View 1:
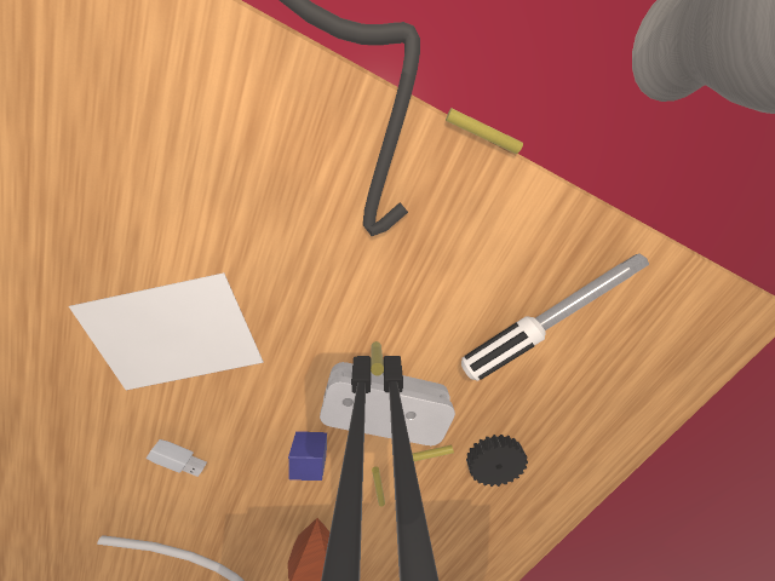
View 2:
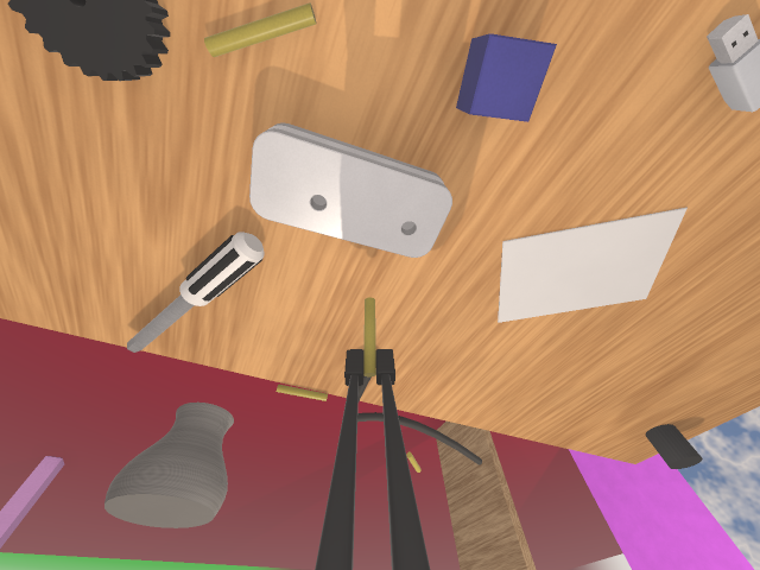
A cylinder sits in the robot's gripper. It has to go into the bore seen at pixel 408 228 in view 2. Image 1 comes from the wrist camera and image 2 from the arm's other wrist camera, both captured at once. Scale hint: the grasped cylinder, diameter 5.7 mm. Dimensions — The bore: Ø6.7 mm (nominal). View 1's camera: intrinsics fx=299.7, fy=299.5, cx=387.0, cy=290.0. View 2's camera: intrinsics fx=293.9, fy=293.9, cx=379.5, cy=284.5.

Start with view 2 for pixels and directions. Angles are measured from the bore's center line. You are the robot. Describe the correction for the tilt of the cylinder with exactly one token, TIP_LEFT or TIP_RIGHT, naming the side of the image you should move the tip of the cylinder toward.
TIP_LEFT
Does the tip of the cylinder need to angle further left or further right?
Further left
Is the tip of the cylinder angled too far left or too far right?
Too far right
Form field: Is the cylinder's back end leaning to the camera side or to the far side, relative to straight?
The back end leans 18.4° to the far side.
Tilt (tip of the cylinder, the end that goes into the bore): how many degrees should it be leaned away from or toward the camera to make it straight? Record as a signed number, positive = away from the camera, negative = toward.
18.4°
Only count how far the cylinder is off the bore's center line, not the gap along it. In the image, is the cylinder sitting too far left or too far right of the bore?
Left
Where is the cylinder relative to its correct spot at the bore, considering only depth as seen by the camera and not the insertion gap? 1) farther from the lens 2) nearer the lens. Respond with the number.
1
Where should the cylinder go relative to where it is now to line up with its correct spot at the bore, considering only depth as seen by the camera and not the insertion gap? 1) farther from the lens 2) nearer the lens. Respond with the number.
2
